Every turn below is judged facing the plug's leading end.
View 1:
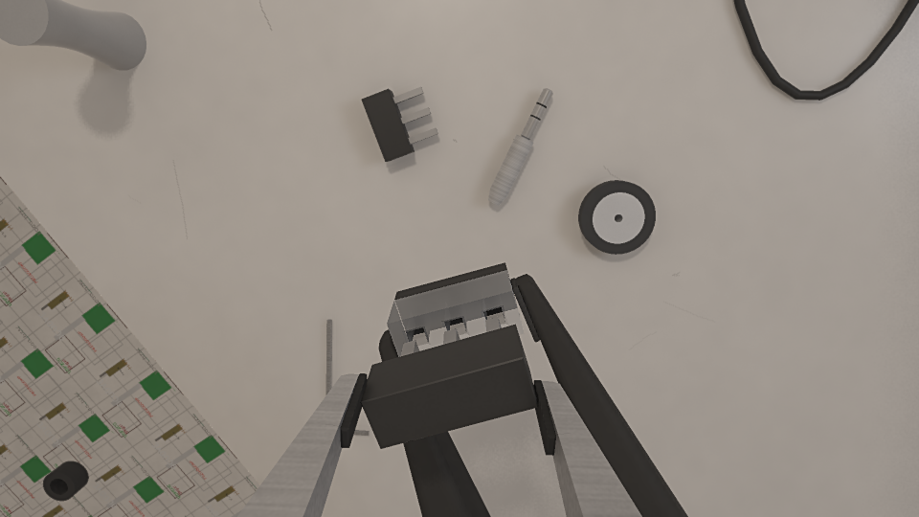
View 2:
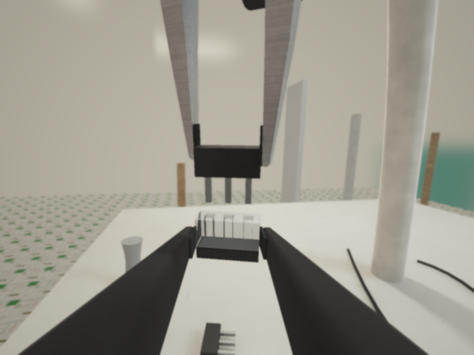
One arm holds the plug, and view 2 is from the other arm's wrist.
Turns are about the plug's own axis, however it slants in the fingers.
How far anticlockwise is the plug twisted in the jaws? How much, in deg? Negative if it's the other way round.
-20
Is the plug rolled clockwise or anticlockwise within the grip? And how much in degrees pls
clockwise, 20°
